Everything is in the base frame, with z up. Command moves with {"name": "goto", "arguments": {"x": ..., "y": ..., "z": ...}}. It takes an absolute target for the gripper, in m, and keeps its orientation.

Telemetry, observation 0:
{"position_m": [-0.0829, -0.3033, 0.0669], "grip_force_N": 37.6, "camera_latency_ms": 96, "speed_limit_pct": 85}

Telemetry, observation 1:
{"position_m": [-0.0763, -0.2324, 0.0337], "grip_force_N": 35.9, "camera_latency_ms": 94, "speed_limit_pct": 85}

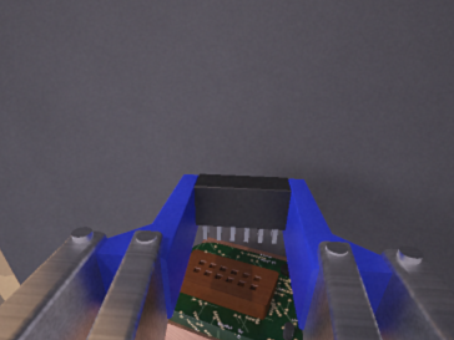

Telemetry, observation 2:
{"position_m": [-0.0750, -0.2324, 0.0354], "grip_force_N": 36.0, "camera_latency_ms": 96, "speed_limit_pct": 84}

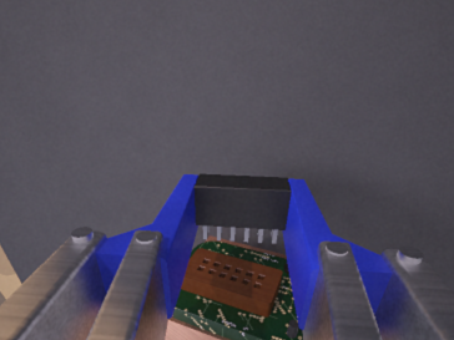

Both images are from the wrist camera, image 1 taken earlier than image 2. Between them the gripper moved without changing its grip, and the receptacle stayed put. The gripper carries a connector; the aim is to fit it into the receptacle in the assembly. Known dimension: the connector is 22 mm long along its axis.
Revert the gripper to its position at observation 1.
{"name": "goto", "arguments": {"x": -0.0763, "y": -0.2324, "z": 0.0337}}

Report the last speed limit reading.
84%
